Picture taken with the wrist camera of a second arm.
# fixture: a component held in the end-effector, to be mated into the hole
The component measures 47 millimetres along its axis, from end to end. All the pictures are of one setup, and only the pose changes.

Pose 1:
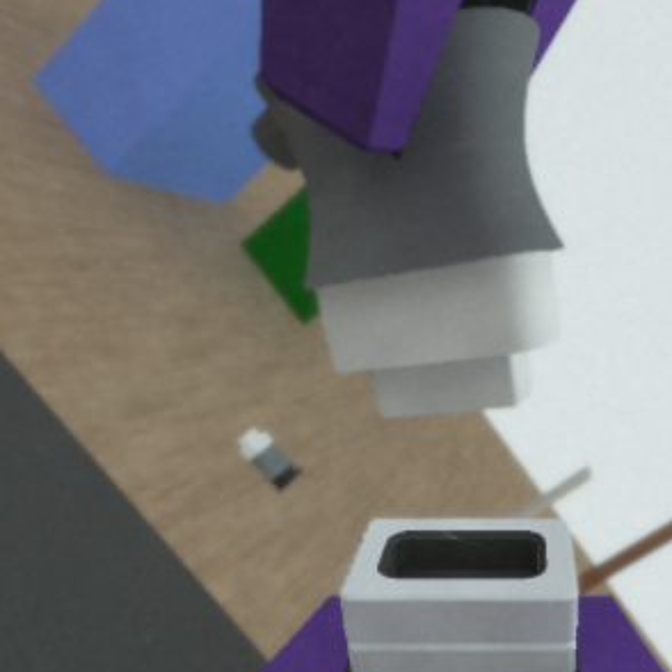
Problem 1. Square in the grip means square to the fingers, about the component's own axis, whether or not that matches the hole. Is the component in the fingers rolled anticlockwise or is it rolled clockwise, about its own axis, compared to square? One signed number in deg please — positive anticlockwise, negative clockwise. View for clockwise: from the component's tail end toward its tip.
0

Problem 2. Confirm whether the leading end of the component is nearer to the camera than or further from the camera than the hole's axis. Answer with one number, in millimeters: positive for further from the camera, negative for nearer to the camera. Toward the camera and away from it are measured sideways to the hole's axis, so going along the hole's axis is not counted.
-0.3

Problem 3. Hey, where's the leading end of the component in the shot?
(457, 405)

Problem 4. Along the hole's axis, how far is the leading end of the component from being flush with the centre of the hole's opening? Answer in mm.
21.8 mm

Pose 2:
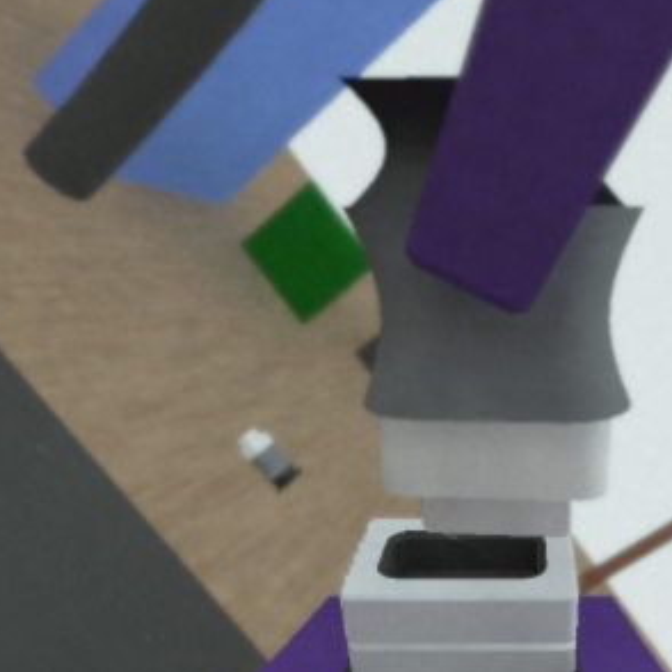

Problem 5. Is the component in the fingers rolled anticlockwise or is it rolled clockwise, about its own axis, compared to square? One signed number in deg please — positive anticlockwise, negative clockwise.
-4

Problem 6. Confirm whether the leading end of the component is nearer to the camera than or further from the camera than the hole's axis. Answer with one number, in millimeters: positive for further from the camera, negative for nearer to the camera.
-4.7

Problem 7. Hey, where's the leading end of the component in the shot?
(499, 521)

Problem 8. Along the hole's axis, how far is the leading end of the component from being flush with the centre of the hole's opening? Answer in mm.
7.7 mm
